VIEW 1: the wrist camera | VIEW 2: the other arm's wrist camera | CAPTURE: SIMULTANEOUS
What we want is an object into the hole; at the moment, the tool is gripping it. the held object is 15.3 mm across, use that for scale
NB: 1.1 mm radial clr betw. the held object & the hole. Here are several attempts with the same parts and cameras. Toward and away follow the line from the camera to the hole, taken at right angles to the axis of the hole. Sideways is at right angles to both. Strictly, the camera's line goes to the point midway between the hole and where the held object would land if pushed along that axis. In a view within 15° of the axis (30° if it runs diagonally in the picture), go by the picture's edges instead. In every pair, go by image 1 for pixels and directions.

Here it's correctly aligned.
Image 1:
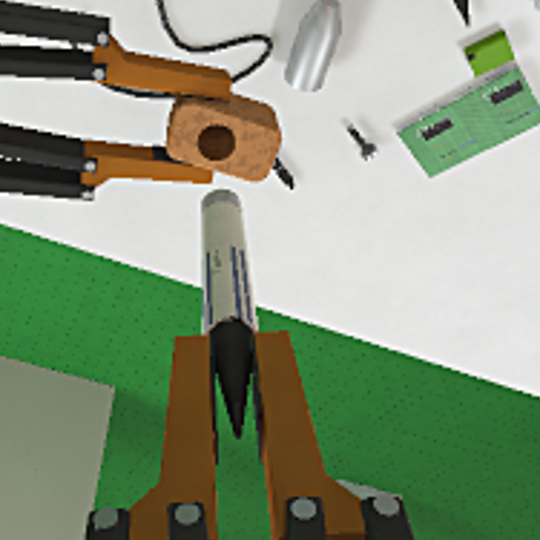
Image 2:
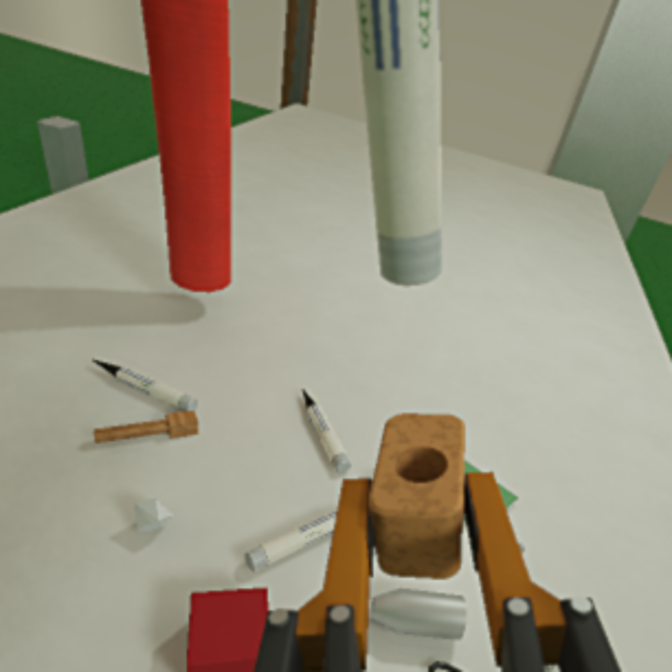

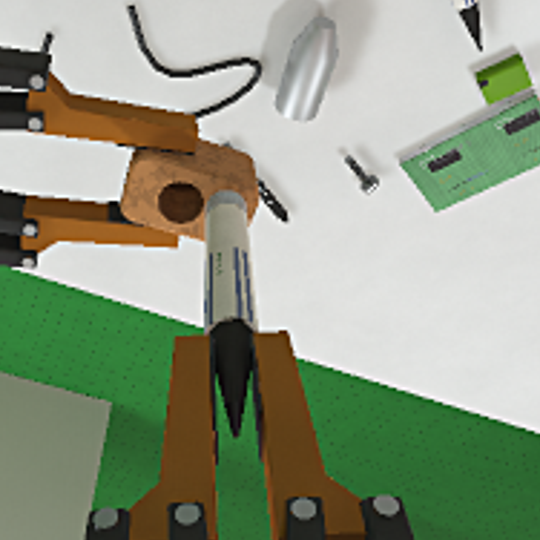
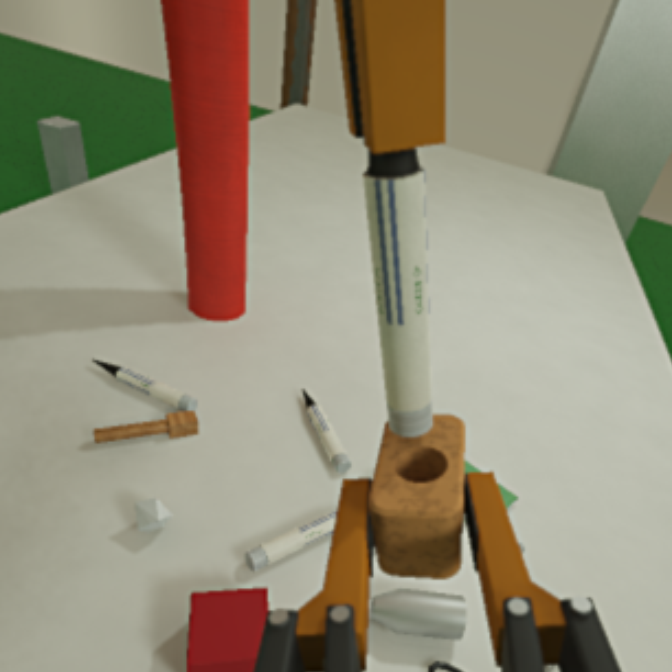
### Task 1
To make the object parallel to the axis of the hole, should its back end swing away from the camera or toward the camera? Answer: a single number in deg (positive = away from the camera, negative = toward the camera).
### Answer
0
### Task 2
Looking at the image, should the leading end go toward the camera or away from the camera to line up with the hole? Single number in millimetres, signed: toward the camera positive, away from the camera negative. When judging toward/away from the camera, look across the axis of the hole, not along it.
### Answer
1
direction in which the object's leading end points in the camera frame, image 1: [0.00, -0.52, 0.85]
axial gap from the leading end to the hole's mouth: 3 mm

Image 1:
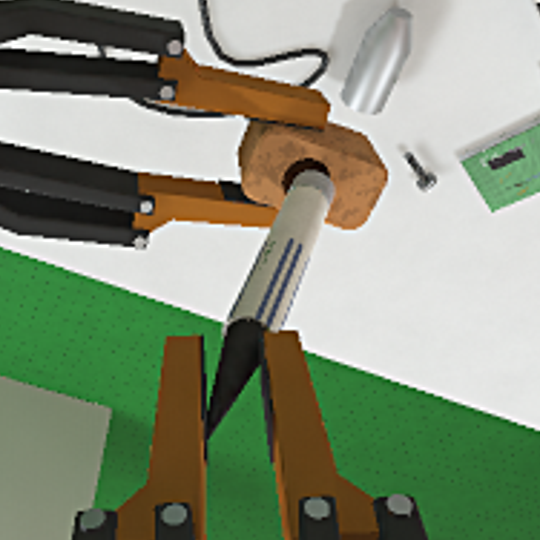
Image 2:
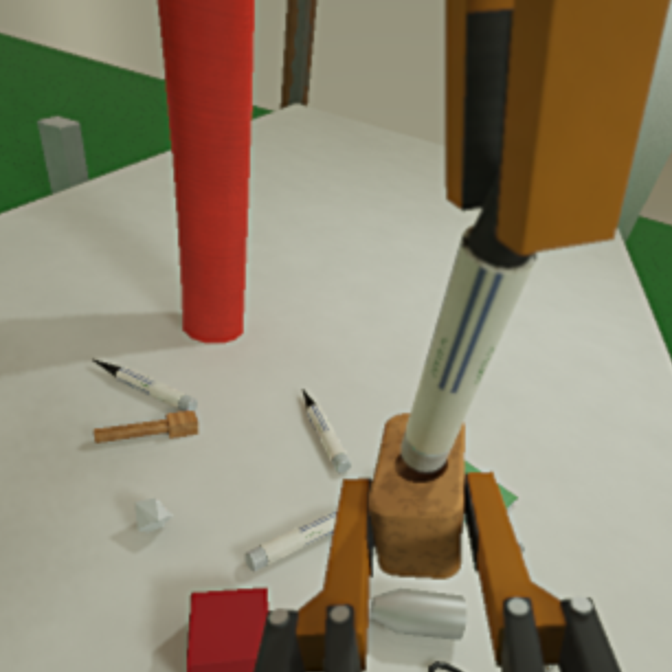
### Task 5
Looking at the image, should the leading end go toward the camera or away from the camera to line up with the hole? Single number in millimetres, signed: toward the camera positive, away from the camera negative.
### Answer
2
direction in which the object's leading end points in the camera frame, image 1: [0.34, -0.59, 0.74]
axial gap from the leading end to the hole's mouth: 3 mm
